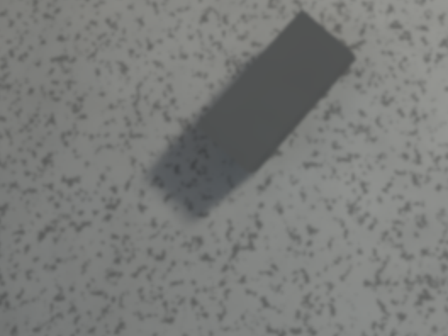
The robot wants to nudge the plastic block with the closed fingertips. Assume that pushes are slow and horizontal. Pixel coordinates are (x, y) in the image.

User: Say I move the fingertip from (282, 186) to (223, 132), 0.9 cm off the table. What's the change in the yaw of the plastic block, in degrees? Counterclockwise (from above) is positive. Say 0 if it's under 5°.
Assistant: -32
